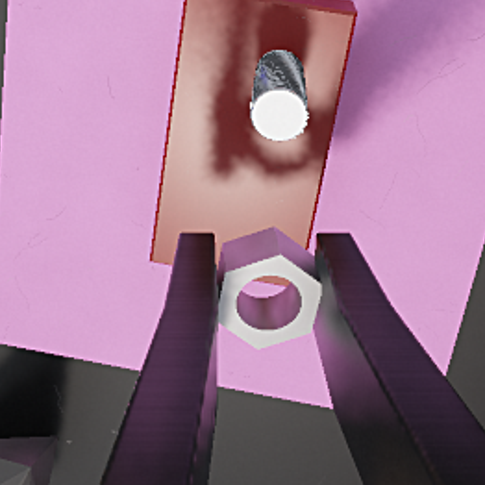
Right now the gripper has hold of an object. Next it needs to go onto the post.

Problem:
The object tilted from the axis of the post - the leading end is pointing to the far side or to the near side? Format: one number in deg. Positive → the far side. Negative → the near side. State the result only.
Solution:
-2.0
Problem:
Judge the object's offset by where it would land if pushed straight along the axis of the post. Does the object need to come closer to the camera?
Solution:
Yes.
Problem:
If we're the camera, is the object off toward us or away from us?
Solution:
away from us
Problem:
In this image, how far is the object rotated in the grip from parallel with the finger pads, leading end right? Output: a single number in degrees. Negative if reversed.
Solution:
-1.3
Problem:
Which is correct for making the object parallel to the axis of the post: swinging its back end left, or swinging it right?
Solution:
left
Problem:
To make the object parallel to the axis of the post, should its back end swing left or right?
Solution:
left
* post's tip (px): [279, 115]
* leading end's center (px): [263, 271]
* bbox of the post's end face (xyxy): [250, 89, 307, 141]
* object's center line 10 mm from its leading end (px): [268, 302]
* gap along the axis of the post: 6.5 mm
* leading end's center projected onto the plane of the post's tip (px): [263, 254]
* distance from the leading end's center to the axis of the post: 32.2 mm
